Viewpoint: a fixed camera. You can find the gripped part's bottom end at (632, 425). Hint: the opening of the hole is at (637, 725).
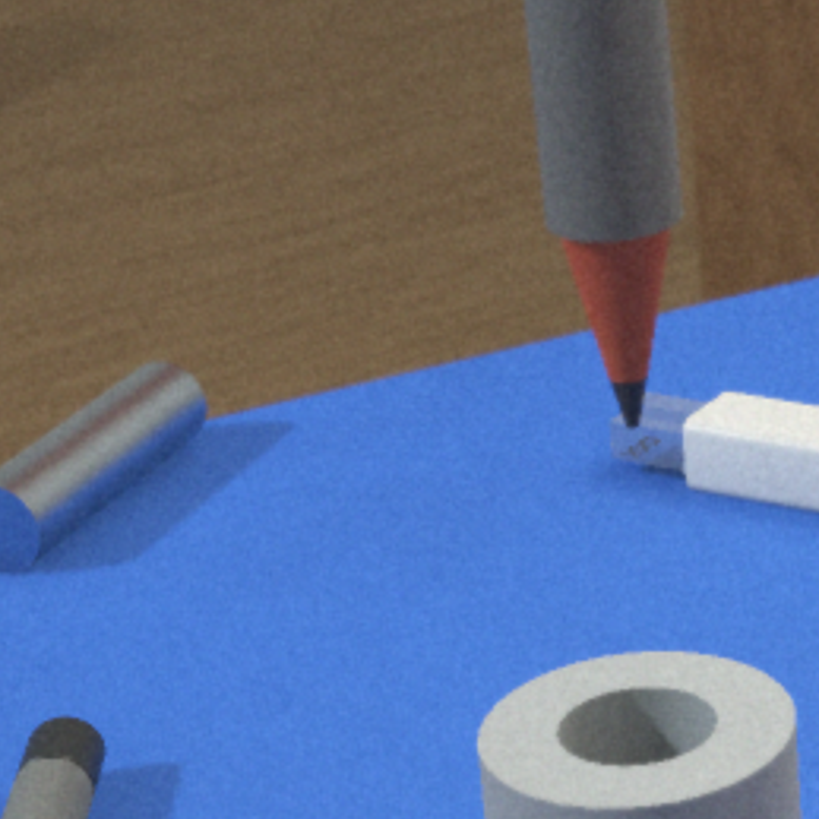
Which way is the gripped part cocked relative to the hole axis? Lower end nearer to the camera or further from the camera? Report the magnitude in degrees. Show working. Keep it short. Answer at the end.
If it were straight, the gripped part would be seen about 67° from end-on
It's seen about 66° from end-on
Its top leans 67 - 66 = 1° nearer to the camera, so its lower end points further from the camera
=> Further, 1°
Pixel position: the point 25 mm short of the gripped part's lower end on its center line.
(605, 111)
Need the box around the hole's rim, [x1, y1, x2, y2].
[557, 687, 717, 765]
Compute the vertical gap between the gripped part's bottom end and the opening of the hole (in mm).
25.9 mm
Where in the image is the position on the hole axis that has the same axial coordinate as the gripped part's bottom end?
(614, 422)
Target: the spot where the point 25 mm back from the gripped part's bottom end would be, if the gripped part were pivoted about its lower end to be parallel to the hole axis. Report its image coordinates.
(609, 109)
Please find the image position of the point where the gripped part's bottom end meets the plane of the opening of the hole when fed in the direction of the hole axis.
(655, 729)
